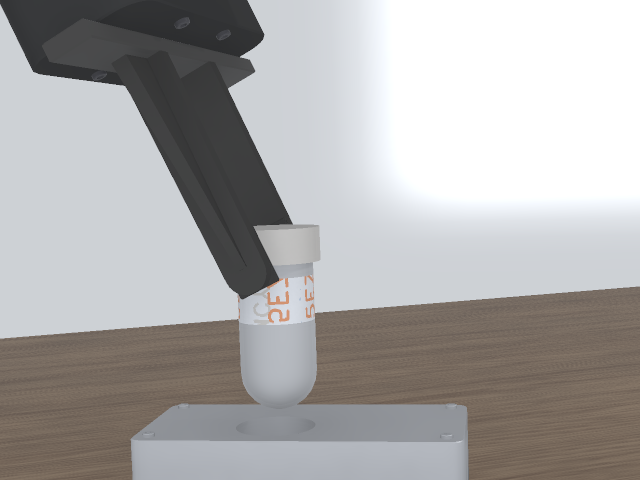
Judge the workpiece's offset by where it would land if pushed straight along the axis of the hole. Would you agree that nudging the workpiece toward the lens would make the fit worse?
Yes

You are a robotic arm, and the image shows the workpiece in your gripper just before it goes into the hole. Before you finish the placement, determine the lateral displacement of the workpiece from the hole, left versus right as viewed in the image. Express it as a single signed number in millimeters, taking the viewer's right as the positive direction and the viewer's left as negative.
+1.8 mm

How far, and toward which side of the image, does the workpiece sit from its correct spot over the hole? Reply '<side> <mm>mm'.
right 1.8mm

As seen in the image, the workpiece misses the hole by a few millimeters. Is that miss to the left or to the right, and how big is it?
To the right, 1.8 mm
